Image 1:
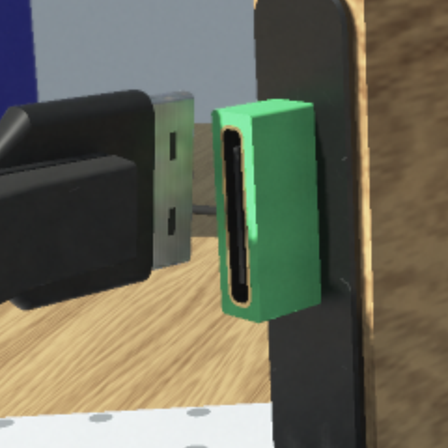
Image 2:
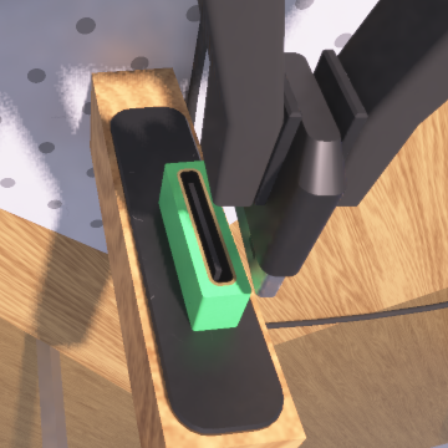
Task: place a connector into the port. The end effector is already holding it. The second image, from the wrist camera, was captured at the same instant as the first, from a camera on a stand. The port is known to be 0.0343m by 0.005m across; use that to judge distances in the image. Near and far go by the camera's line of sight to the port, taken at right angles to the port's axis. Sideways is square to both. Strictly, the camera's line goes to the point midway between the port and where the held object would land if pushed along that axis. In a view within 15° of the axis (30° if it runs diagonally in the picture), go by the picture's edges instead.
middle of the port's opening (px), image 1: (236, 217)
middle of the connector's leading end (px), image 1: (186, 177)
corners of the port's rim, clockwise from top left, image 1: (223, 128), (240, 130), (248, 305), (231, 300)
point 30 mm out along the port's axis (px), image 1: (108, 249)
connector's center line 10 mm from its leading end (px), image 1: (144, 185)
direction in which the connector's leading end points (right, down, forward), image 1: [0.70, -0.16, 0.70]
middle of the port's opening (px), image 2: (204, 222)
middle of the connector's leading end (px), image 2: (249, 232)
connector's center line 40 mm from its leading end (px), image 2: (301, 106)
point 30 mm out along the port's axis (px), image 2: (227, 136)
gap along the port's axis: 5.4 mm
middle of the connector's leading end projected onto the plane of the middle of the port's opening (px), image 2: (244, 245)
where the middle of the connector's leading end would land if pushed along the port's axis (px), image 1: (207, 172)

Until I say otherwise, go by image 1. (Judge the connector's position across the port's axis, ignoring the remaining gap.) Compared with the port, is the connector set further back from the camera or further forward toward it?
Further back

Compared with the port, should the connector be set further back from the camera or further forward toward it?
Further forward

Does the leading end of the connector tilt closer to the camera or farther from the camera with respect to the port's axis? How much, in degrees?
0°

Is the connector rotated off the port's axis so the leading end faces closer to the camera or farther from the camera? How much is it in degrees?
0°

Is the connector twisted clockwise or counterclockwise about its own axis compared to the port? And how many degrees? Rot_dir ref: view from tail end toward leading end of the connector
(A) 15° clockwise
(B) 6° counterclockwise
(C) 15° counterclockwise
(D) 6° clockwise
D

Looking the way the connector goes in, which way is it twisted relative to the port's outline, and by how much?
Clockwise, 6°

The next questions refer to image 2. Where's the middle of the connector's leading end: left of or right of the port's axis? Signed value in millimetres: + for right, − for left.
10.6

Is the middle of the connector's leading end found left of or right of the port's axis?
right
